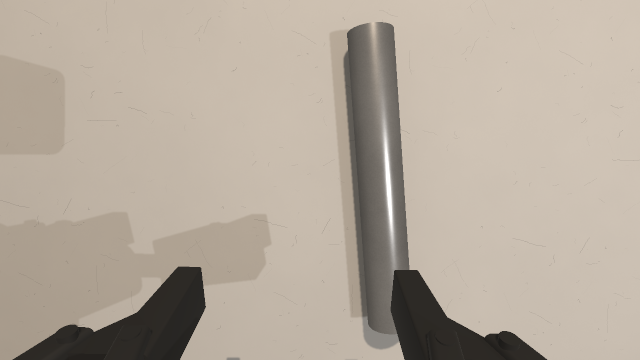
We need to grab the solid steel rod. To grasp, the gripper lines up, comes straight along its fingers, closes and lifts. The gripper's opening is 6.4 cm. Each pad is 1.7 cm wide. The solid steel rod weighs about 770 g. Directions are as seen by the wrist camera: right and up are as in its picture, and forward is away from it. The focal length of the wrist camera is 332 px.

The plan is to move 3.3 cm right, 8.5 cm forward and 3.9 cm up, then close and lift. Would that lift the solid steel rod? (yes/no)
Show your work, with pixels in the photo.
Open fingertips: (309, 176) and (417, 177)
Their height above the table: 1.3 cm
Way in: clear.
The fingers overlap it by 1.6 cm from their tips.
Width at the pads: 2.7 cm
Once gripped, the pads press on it about 5° from head-on.
Weight: about 770 g
Center of mass: (380, 181)
The pads can hold that.
Answer: yes
